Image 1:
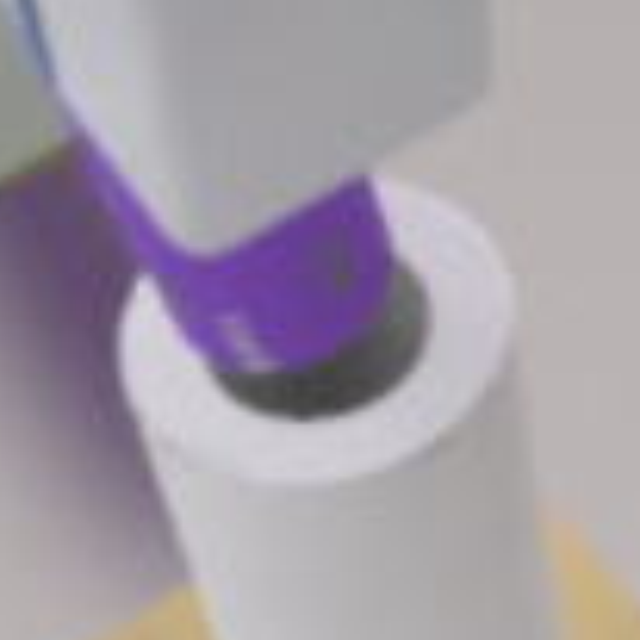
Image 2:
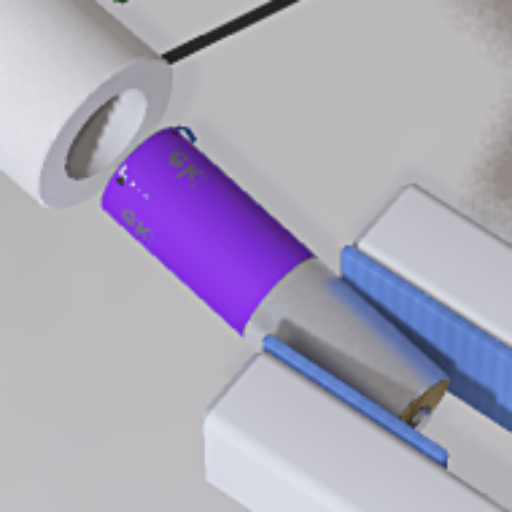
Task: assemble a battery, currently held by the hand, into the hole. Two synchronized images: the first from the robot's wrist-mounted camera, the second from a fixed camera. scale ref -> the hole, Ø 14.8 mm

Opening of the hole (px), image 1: (315, 326)
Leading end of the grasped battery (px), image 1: (280, 274)
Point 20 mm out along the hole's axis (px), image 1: (254, 86)
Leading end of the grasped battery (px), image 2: (137, 167)
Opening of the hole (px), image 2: (106, 134)
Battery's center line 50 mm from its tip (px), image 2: (414, 419)
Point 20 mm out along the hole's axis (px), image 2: (212, 227)
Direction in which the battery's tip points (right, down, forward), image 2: [-0.72, -0.66, 0.19]
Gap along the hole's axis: 5.8 mm
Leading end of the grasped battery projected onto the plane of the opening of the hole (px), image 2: (106, 140)
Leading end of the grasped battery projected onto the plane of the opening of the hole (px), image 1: (297, 337)
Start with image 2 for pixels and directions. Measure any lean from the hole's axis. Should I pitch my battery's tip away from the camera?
Yes.
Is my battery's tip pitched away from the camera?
No.
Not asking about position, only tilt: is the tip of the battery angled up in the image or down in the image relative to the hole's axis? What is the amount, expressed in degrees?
Up, 1 deg
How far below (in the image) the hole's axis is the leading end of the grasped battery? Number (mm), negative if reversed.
+0.5
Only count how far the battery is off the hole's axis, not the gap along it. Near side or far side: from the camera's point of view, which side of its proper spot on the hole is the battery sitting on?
Far side
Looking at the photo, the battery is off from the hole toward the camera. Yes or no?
No
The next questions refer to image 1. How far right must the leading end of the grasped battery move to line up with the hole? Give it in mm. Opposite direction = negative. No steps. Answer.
+1.3
